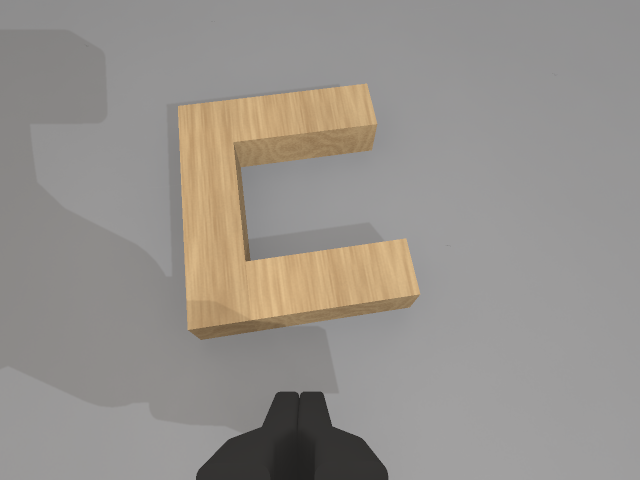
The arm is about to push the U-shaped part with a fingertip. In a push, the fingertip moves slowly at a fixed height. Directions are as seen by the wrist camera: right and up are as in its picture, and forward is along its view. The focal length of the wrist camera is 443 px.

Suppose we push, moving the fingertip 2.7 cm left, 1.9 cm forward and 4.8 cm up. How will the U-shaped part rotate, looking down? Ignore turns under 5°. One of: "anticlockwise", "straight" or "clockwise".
clockwise

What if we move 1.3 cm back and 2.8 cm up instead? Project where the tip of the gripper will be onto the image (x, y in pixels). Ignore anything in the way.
(297, 351)
